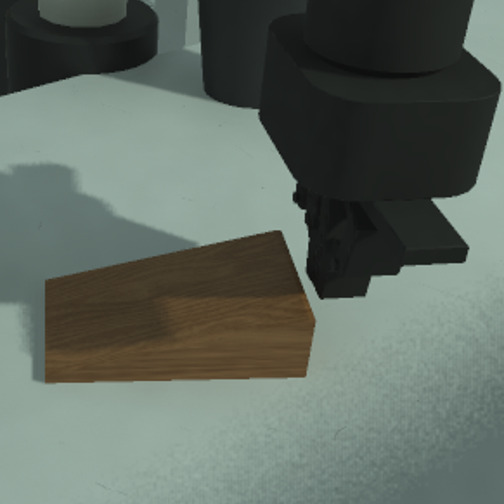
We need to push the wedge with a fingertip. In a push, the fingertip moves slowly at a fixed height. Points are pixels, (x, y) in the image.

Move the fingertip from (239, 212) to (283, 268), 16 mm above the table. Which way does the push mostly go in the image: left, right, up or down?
down

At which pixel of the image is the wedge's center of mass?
(201, 310)

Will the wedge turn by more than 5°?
Yes.
